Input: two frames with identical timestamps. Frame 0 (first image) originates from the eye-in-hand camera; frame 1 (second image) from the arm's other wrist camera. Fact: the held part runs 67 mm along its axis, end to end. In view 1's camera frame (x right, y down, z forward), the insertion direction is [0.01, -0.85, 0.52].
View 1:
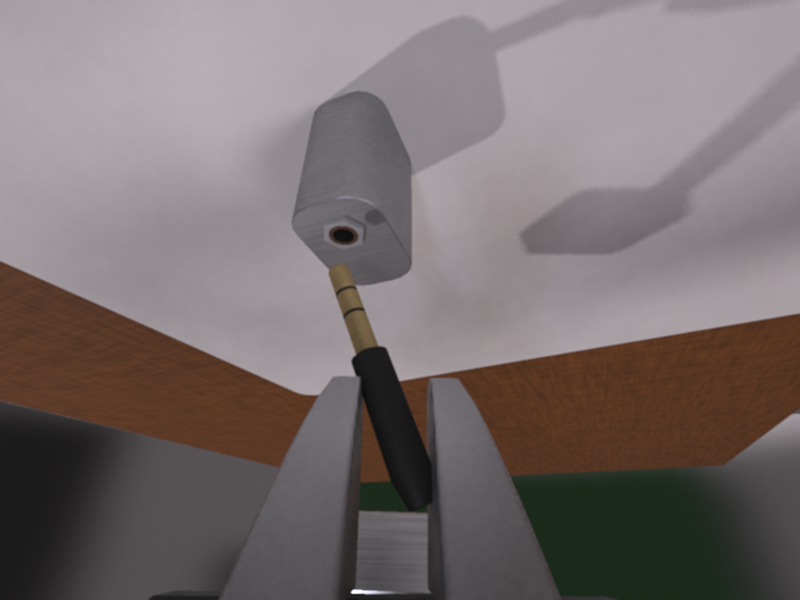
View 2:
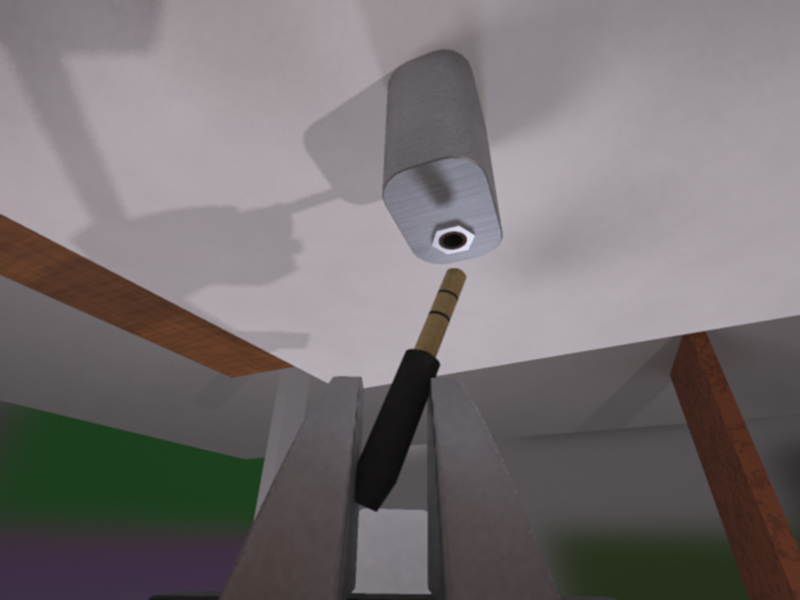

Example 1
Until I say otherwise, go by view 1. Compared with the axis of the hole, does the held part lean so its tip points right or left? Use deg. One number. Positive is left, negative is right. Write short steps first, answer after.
Tip at (337, 268)
50 mm back along its center line: (395, 429)
If it were straight, that would be at (317, 443)
The difference has a component of 75.5 px right
At about 4.25 px/mm, that's 75.5 / 4.25 = 17.8 mm
Its back end leans asin(17.8 / 50) = 21° that way, so its tip points left
Answer: 21

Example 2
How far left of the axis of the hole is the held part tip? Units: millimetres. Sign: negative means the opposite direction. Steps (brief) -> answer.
Tip at (337, 268), hole at (343, 235)
Gap along the axis ≈ 12.5 mm
Pushed straight in, it lands at (341, 236)
Its miss has a component of 1.8 px left
Scale that way ≈ 3.23 px/mm
Offset = 1.8 / 3.23 = 0.6 mm
Answer: 0.6
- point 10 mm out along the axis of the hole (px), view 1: (340, 261)
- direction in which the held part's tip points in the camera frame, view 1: [-0.35, -0.80, 0.49]
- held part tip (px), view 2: (457, 272)
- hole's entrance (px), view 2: (452, 240)
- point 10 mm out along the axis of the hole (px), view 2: (454, 266)
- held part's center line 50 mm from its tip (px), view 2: (393, 430)
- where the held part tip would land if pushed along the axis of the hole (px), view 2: (454, 240)
